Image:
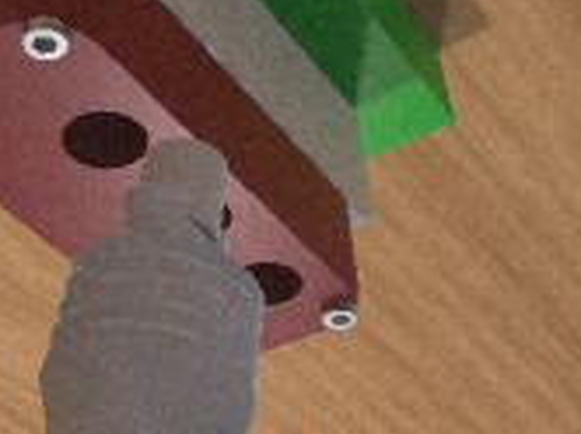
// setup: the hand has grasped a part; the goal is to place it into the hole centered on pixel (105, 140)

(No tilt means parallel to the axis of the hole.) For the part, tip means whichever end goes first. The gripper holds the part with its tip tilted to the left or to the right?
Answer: The tip is tilted to the right.

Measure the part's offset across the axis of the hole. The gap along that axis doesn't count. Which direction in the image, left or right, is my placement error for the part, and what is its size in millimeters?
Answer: Right, 11 mm

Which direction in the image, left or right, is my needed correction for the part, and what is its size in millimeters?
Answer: Left, 11 mm

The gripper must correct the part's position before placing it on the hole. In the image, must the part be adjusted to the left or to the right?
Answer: To the left

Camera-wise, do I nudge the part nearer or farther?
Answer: farther
